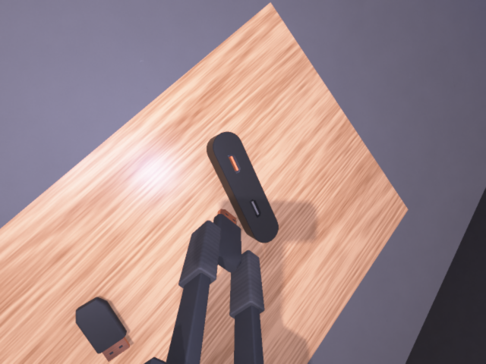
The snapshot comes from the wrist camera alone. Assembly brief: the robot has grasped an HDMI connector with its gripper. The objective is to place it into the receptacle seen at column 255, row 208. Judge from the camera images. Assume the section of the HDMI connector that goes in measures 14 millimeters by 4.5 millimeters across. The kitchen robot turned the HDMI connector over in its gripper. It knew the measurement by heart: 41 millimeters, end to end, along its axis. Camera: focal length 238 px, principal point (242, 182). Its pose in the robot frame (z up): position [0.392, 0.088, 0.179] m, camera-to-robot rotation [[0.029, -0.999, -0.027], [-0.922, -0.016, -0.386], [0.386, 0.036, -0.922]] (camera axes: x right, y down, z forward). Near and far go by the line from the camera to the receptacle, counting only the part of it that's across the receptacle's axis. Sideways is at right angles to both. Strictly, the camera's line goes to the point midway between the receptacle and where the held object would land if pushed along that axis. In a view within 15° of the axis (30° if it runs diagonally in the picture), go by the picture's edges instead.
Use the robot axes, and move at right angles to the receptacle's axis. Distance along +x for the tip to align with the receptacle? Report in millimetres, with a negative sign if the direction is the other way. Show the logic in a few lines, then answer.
Move toward the bottom of the picture ≈ -11.6 mm, along [-0.93, 0.36, 0.00]
Move to the far side ≈ 24.3 mm, along [-0.36, -0.93, 0.00]
x: -11.6 × -0.93 + 24.3 × -0.36 = 2.0 mm
So: 2.0

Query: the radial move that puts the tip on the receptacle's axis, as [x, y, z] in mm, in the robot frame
[2.0, -26.9, 0.0]

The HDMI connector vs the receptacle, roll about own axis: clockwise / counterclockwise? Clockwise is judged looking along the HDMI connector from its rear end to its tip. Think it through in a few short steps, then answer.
Across its tip, its midline runs from (220, 209) to (235, 221)
Matched to the receptacle, that would run from (223, 207) to (232, 223)
So it's rolled about 24° counterclockwise
So: Counterclockwise

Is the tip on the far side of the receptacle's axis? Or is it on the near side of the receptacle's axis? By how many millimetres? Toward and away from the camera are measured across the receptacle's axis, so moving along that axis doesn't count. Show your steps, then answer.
Tip at (228, 215), receptacle at (255, 208)
Gap along the axis ≈ 14.8 mm
Pushed straight in, it lands at (221, 212)
Its miss has a component of 30.7 px to the near side
Scale that way ≈ 1.26 px/mm
Offset = 30.7 / 1.26 = 24.4 mm
So: Near side, 24.4 mm

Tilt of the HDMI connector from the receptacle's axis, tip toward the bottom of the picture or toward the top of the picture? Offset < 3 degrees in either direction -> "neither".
Up

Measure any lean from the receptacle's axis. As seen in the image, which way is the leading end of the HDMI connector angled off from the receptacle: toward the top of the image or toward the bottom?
top

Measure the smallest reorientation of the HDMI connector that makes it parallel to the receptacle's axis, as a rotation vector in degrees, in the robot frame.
[19, 27, 0]

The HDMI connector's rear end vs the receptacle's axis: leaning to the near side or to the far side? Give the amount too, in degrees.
Near side, 9 degrees

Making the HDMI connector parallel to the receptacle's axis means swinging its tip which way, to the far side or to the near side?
Near side

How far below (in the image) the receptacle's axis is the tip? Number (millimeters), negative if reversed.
11.6
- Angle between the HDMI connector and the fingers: 0 degrees
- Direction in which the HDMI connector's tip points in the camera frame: [-0.02, -0.46, 0.89]
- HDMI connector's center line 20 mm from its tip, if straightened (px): (239, 221)
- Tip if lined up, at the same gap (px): (265, 211)
